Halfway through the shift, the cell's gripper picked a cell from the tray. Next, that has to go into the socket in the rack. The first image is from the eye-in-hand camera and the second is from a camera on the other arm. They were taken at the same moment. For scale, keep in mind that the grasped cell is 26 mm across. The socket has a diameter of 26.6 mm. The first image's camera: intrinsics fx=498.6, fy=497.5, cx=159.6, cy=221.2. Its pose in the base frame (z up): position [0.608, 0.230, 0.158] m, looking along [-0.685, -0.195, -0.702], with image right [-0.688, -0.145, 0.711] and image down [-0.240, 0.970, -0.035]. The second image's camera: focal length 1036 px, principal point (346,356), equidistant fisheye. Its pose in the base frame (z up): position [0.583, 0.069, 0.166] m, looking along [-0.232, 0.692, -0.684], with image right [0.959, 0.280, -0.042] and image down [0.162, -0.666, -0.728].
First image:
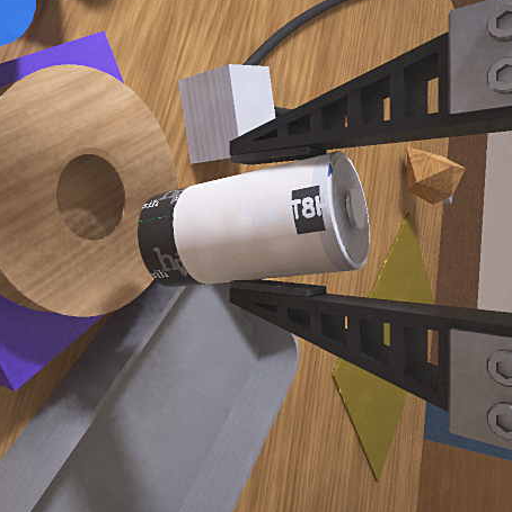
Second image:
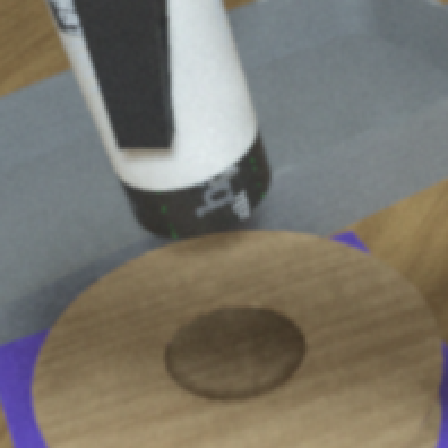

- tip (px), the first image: (167,240)
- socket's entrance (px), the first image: (94,196)
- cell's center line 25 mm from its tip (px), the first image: (248,226)
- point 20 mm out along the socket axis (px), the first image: (139,191)
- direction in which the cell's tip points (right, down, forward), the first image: [-0.79, 0.15, 0.60]
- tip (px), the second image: (201,190)
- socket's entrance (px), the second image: (234,346)
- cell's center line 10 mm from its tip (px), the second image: (186,147)
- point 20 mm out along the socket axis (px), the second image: (221,261)
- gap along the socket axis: 26 mm
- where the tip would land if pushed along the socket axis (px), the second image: (218,299)
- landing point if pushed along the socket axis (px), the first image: (107,240)

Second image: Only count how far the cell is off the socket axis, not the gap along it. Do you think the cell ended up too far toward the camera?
No

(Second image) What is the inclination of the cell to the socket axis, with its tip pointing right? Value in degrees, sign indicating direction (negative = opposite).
8.6

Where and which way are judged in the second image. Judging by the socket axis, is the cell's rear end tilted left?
yes

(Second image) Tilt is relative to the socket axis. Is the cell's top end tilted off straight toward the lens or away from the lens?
Toward the lens, 5.1 degrees.

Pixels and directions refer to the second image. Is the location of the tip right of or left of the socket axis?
left
